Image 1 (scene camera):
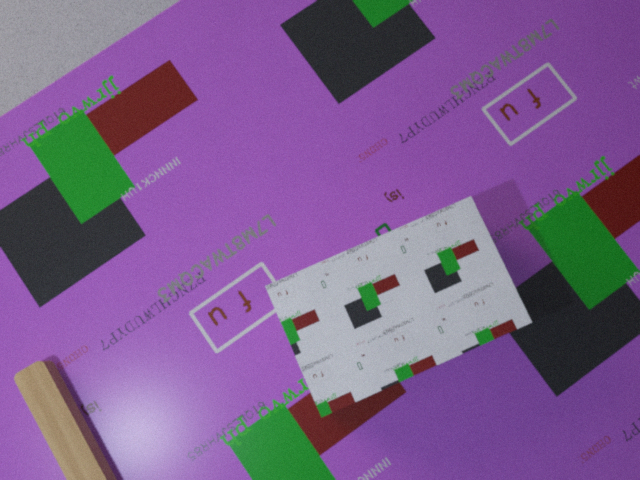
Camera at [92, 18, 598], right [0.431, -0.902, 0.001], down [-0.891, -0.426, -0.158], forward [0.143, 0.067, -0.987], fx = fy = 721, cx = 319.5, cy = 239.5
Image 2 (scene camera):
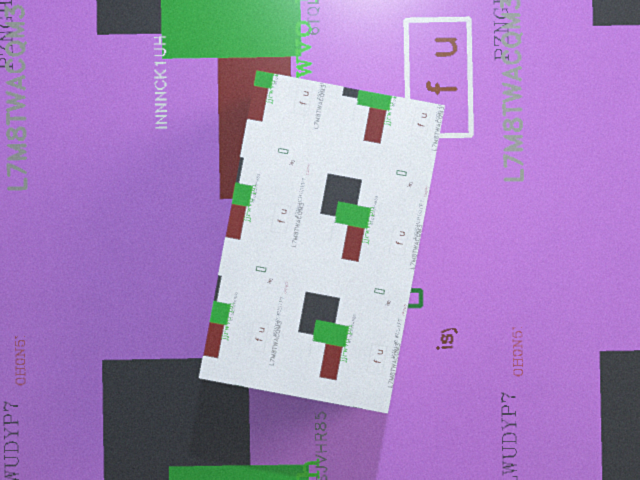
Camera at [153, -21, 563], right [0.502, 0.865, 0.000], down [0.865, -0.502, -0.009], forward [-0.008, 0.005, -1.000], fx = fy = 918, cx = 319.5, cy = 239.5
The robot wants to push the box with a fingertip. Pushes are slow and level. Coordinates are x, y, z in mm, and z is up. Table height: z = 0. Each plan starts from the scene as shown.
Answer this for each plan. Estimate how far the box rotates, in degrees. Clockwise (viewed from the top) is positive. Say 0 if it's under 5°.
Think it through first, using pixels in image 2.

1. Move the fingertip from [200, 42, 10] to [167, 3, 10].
Center of mass: [321, 242]
Path: [450, 263] to [366, 248]
Looking along the push, its line passes 2 mm right of the center of mass.
That leaves almost no lever to turn it.
Answer: 0

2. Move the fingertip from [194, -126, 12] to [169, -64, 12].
Center of mass: [321, 242]
Path: [202, 396] to [271, 306]
The line of the push goes through the center of mass.
That leaves almost no lever to turn it.
Answer: 0

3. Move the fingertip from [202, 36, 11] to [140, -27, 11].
Center of mass: [321, 242]
Path: [442, 270] to [300, 234]
Looking along the push, its line passes 1 mm right of the center of mass.
That leaves almost no lever to turn it.
Answer: 0
